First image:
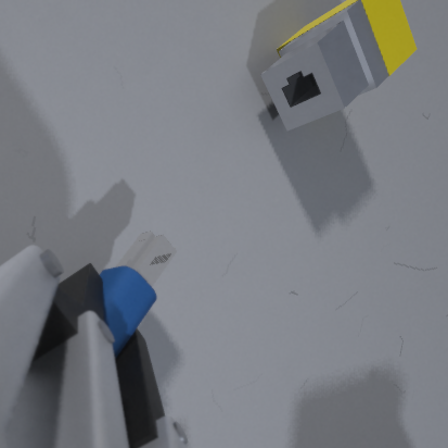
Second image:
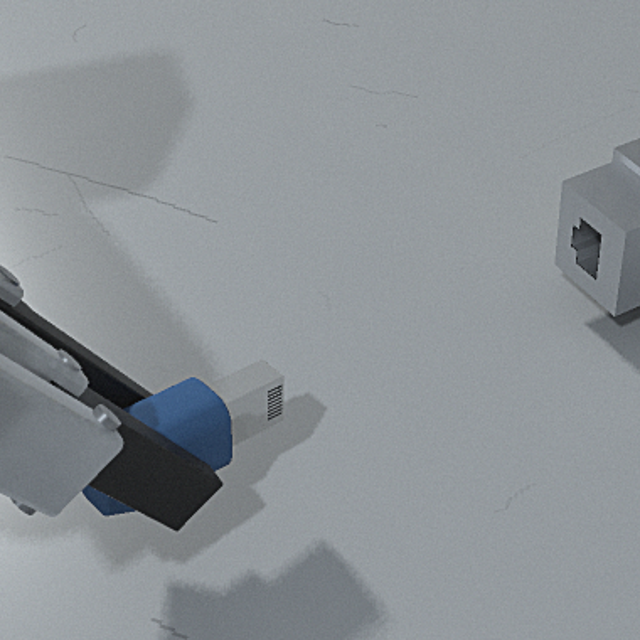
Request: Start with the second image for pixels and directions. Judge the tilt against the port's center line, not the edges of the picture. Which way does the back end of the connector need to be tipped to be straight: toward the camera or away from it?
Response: The back end needs to be tipped away from the camera.
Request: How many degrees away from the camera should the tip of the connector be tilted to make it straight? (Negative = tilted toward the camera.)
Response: -9°
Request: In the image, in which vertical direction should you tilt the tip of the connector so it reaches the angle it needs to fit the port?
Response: Down
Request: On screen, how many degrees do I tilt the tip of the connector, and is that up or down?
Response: 3°, down
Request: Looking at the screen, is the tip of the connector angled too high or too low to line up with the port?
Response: Too high
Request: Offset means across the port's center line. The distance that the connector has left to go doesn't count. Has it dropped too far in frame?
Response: Yes
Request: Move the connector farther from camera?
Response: Yes
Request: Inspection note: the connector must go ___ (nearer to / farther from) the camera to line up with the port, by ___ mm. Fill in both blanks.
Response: Farther from, 5.3 mm
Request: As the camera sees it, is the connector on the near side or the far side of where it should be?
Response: the near side
